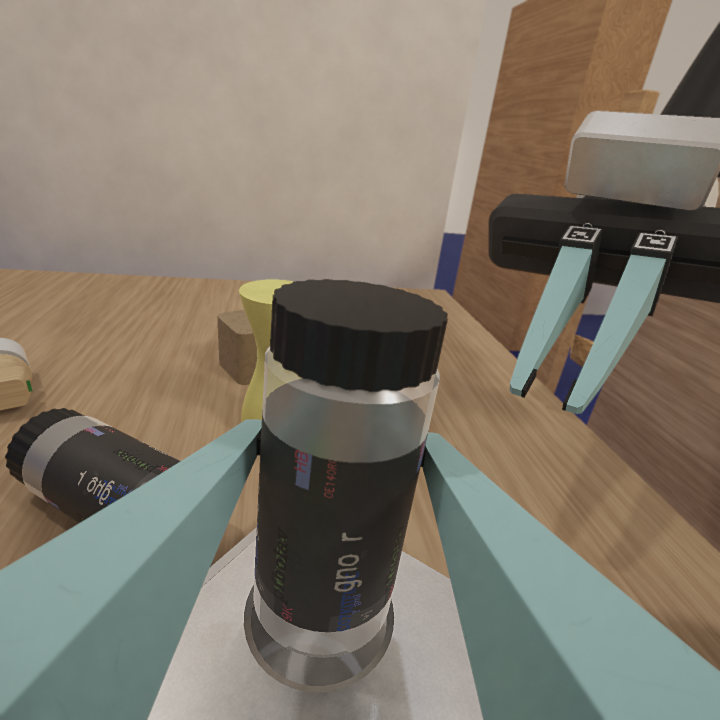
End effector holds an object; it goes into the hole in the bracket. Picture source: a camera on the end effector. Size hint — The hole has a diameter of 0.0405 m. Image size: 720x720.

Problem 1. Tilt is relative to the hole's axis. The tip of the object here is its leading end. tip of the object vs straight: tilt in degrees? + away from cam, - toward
-4°

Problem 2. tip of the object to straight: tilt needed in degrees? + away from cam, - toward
+4°
